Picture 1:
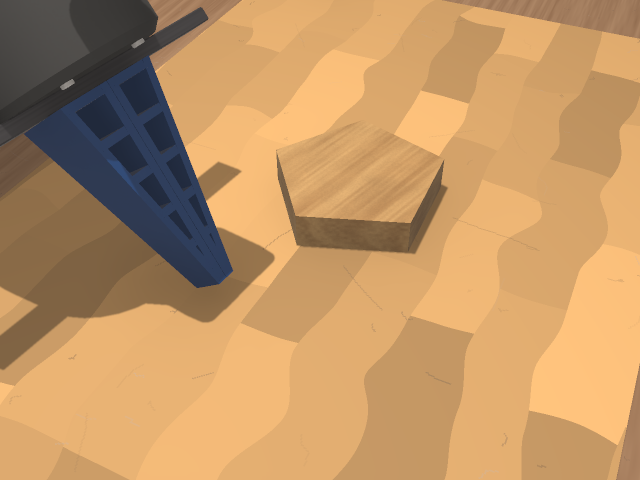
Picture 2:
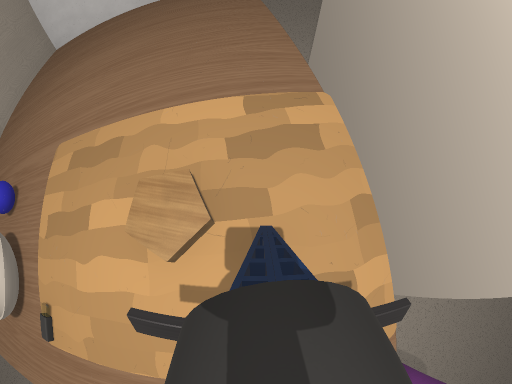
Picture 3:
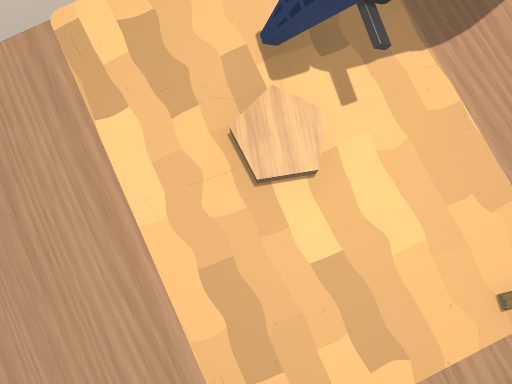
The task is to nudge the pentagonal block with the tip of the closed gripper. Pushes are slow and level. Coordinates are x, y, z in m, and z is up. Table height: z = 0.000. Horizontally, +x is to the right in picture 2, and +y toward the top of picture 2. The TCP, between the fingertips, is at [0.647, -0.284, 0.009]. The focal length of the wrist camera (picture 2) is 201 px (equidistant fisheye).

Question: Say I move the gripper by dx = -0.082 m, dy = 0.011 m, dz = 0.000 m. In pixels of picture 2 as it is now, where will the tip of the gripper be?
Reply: [168, 219]

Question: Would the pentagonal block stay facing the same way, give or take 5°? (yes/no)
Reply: yes

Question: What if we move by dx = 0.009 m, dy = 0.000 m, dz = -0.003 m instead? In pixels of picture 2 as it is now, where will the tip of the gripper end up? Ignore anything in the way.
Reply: [276, 235]

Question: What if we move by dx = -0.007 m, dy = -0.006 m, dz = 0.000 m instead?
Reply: [256, 242]
